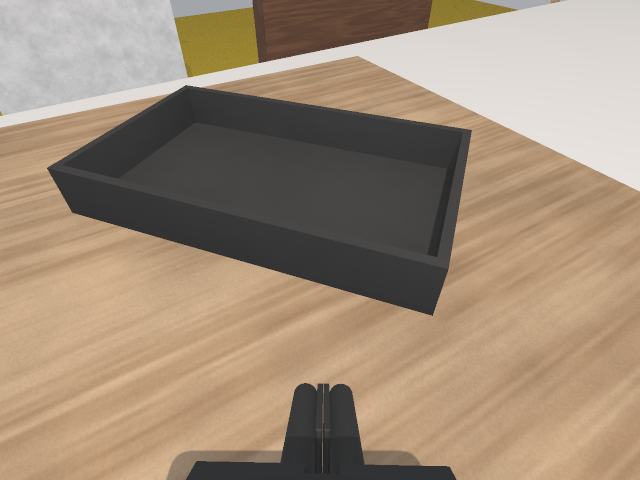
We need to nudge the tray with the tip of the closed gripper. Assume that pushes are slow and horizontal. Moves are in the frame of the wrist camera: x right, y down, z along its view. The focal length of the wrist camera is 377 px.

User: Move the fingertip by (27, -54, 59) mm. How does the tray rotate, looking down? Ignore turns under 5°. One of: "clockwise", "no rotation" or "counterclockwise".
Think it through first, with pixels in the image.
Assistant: The push goes from (323, 410) to (385, 220).
In the image, it goes mostly up.
The center of mass is at (277, 179).
The push's line passes right of the center of mass.
Pushing up, right of the center of mass, turns it counterclockwise.
Answer: counterclockwise

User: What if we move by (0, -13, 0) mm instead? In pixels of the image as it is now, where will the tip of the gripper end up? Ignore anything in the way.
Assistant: (323, 361)
